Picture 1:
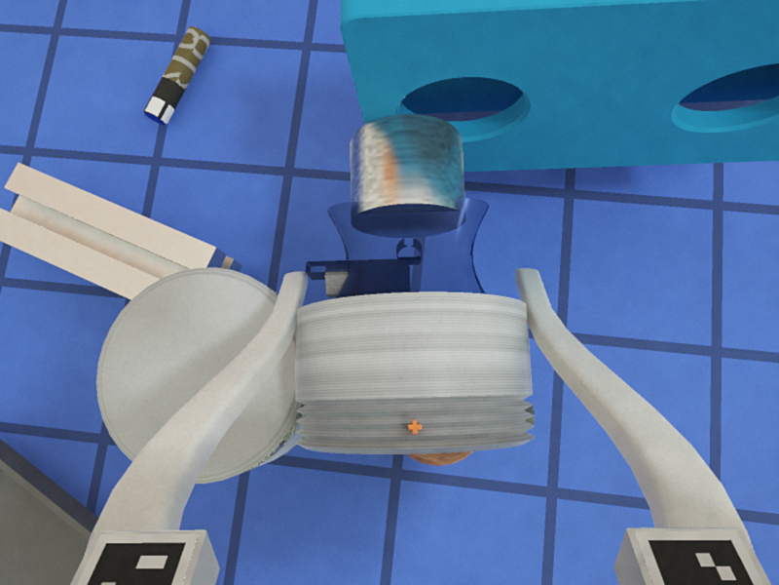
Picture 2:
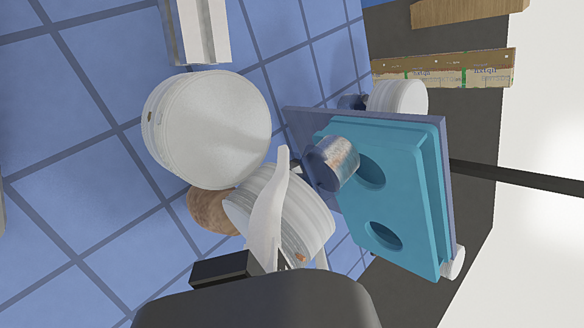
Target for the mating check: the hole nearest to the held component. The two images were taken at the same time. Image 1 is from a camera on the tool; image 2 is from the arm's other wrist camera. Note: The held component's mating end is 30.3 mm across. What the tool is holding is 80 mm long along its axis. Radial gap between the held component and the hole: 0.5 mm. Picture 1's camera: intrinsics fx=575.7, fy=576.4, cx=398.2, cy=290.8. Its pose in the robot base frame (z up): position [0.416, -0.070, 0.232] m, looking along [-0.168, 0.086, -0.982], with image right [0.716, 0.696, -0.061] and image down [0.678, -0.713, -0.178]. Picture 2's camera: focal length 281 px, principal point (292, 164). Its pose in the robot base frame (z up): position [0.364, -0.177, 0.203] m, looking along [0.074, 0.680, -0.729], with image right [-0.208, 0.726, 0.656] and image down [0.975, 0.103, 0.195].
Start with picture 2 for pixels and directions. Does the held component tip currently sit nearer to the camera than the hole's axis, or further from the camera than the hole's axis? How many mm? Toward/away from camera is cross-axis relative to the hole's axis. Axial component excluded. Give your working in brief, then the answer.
Picture 2: tip at (341, 152), hole at (363, 172)
Picture 1: tip at (405, 139), hole at (462, 113)
Let g be the gap along the axis, d the offset away from picture 2's camera, and s the offset to the right in picture 2
s ≈ -19.4 mm
In picture 2 it looks -1.2 mm out along the axis: 0.83 g + 0.56 d + 0.03 s = -1.2
In picture 1 it looks -15.3 mm across the axis (right is positive): 0.67 d + 0.74 s = -15.3
Solving: g = 0.2 mm, d = -1.4 mm
Final answer: 1.4 mm nearer

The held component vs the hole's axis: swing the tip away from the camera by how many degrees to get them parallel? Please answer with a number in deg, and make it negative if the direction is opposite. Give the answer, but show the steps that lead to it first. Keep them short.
Tip at (341, 152)
50 mm back along its center line: (292, 203)
If it were straight, that would be at (292, 202)
The difference has a component of 0.3 px further from the camera
At about 0.59 px/mm, that's 0.3 / 0.59 = 0.5 mm
Its rear end leans asin(0.5 / 50) = 1° that way, so its tip points nearer to the camera
Final answer: +1

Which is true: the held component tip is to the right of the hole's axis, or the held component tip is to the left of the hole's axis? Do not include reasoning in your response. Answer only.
left
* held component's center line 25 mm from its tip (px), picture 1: (408, 228)
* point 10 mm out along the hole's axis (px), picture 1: (463, 151)
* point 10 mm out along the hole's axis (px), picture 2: (354, 181)
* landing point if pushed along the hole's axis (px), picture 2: (341, 151)
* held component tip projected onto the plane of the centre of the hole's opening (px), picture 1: (405, 138)

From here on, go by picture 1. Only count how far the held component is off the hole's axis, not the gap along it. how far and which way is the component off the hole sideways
14.6 mm left

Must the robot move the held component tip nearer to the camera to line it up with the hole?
yes
